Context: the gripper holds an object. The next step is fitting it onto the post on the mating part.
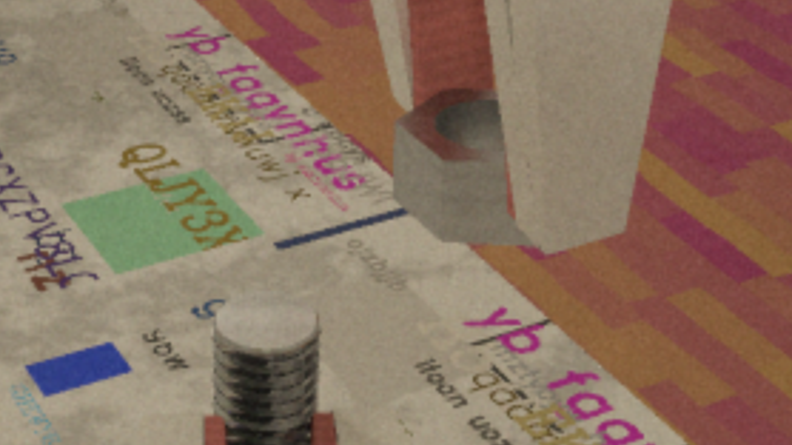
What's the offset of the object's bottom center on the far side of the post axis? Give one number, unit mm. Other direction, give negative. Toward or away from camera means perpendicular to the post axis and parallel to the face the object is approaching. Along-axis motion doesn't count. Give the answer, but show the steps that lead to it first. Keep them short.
Bottom at [489, 206], post at [266, 319]
Gap along the axis ≈ 2.9 mm
Pushed straight on, it lands at [487, 238]
Its miss has a component of 90.7 px further from the camera
Scale that way ≈ 7.48 px/mm
Offset = 90.7 / 7.48 = 12.1 mm
Answer: 12.1
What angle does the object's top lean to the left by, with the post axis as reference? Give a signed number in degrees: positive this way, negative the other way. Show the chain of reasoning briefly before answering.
Bottom at [489, 206]
10 mm back along its center line: [496, 85]
If it were straight, that would be at [498, 89]
The difference has a component of 1.6 px to the left
At about 13.72 px/mm, that's 1.6 / 13.72 = 0.1 mm
Its top leans asin(0.1 / 10) = 1° that way, so its bottom points to the right
Answer: 1
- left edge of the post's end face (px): [212, 316]
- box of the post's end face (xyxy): [213, 289, 319, 350]
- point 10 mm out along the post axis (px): [266, 199]
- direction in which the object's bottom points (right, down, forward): [0.01, 0.90, 0.44]
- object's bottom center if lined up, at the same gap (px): [266, 285]
